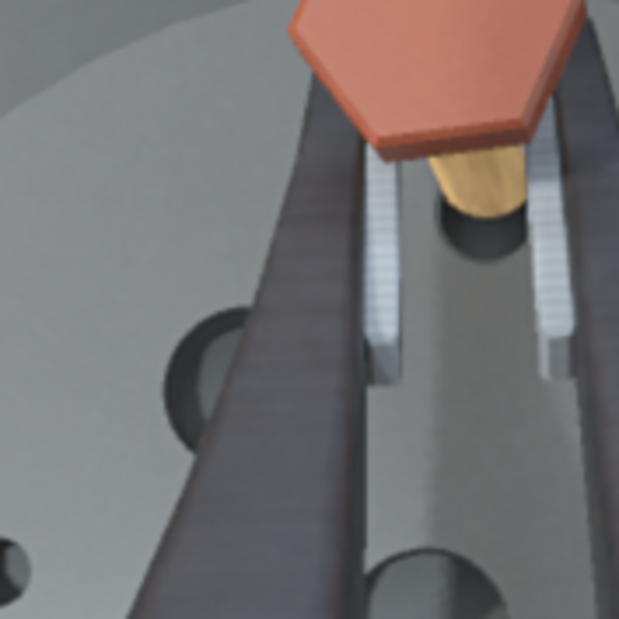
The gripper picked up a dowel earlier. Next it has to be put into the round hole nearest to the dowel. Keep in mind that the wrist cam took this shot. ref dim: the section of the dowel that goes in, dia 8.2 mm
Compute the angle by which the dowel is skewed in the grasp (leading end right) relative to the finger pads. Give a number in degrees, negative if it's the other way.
4
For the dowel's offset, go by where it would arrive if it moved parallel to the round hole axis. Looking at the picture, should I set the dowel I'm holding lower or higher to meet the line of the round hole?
lower
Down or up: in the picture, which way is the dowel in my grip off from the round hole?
up
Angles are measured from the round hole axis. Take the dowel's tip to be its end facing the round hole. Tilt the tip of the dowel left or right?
Left
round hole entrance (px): (488, 212)
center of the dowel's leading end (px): (487, 167)
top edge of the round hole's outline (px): (488, 164)
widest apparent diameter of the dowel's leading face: 100 px
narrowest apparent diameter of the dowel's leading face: 96 px
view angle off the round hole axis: 12°
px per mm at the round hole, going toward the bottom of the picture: 11.2
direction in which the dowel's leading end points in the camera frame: [0.06, 0.21, 0.98]
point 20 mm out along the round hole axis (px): (488, 158)
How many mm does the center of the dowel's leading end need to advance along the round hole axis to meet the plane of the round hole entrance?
Can't tell exactly when looking along the axis: probably 6 to 25 mm. A look from the side would settle it.
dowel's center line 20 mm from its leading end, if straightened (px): (488, 104)
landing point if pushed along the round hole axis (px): (487, 197)
